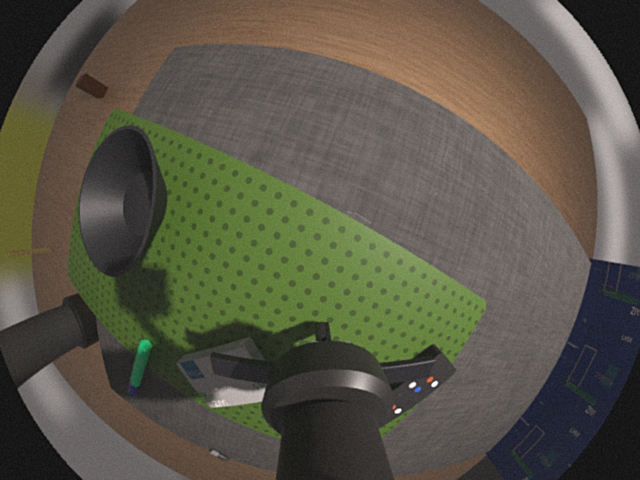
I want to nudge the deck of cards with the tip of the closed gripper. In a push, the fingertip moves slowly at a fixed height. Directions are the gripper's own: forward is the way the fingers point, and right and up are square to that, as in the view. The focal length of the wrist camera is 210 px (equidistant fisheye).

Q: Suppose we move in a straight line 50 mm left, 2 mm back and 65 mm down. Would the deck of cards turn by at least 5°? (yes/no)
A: yes
